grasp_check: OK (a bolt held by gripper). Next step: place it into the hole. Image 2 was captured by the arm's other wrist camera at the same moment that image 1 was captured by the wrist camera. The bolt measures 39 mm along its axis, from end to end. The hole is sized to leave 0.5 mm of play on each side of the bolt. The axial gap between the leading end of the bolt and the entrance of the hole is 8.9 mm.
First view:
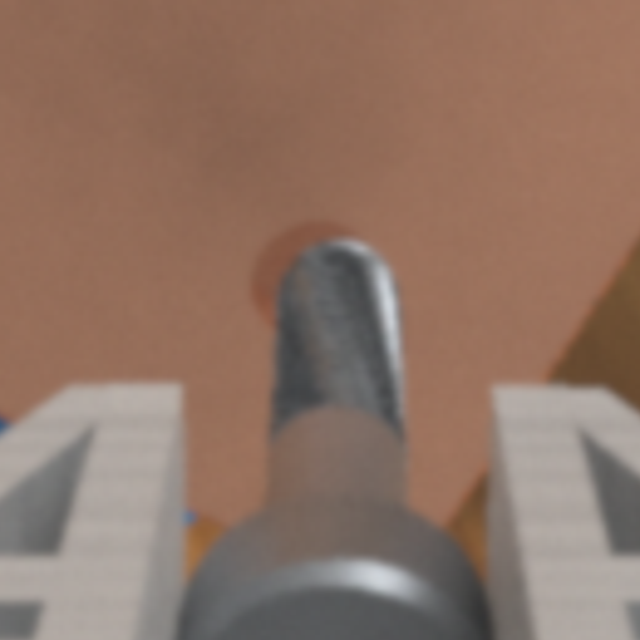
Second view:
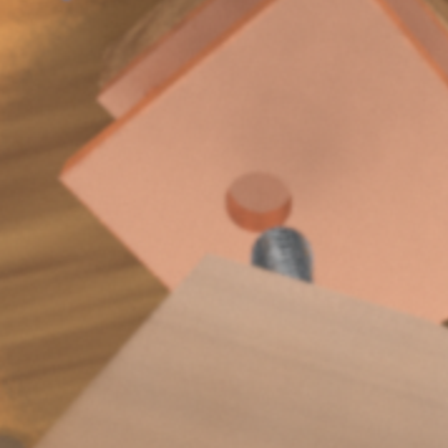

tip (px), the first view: [338, 294]
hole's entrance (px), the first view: [316, 282]
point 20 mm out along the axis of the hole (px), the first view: [358, 445]
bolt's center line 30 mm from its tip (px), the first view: [335, 592]
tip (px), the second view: [281, 253]
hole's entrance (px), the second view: [258, 202]
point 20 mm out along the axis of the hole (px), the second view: [246, 301]
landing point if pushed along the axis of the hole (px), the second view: [284, 213]
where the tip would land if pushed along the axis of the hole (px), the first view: [320, 231]
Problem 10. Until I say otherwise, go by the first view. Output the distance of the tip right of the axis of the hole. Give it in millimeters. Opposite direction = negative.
0.9
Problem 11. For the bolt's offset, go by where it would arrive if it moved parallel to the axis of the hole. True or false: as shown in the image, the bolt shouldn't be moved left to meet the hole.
False
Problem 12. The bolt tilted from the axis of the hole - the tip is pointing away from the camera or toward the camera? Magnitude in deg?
away, 2°
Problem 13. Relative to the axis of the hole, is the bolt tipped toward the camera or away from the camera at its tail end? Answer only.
toward
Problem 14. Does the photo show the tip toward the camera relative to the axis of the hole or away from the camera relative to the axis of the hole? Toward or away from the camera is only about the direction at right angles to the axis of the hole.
toward
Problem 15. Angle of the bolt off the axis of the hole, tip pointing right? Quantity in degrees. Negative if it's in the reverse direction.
6
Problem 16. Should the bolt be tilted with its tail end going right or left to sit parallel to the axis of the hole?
right
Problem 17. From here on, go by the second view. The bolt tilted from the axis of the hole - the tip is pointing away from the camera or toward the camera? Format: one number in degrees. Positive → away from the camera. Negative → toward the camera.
6
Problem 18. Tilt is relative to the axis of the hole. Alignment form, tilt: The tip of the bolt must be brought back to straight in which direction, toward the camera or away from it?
The tip must be brought back 6° toward the camera.
